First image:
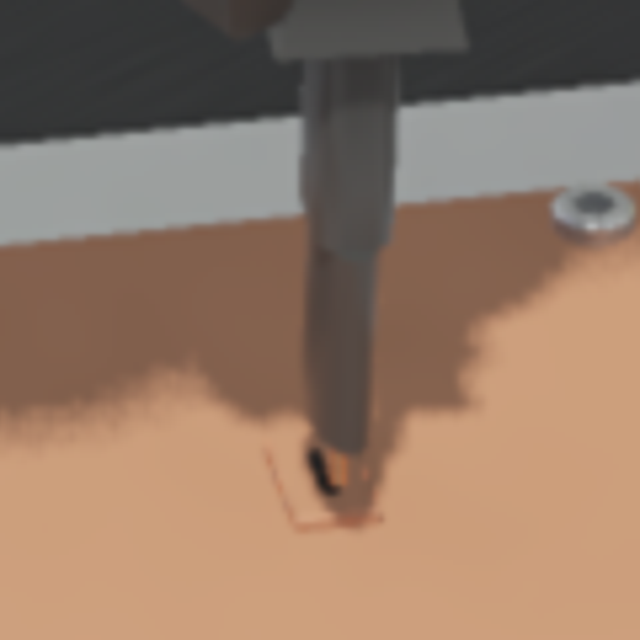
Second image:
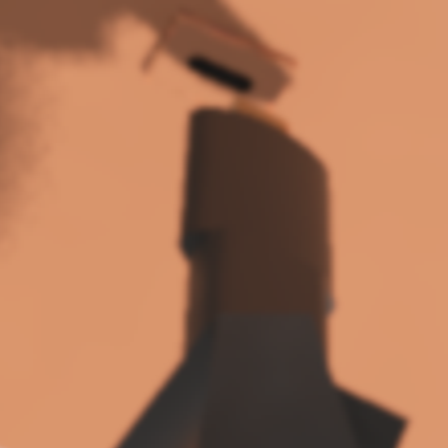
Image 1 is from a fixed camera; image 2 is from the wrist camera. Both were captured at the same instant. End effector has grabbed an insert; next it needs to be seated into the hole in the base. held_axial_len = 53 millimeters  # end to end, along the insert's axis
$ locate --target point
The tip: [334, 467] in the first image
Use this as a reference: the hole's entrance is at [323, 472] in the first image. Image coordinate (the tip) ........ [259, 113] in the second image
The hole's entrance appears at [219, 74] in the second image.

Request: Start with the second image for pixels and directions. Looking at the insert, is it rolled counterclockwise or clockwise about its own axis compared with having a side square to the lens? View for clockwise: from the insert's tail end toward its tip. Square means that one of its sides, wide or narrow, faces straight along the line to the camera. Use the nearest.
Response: Clockwise
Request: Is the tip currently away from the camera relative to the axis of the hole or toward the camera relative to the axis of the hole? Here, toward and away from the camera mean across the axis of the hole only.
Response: Away
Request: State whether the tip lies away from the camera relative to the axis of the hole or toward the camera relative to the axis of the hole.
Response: Away
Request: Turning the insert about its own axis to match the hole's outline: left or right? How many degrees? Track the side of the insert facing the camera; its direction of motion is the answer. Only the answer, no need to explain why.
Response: Left, 3 degrees
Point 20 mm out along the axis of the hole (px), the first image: [332, 246]
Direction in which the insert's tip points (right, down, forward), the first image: [0.00, 0.83, 0.55]
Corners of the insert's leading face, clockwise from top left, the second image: [235, 94], [290, 123], [283, 133], [228, 104]
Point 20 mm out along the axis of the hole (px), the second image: [218, 221]
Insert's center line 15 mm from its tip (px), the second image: [258, 221]
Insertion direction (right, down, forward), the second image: [0.03, -0.59, 0.81]
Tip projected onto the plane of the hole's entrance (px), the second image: [259, 93]
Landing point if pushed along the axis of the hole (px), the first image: [333, 500]
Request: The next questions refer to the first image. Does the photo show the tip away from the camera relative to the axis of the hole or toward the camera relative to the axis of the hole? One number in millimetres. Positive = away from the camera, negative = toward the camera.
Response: -4
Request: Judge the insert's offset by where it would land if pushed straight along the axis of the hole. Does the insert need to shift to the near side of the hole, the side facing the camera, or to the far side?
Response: far
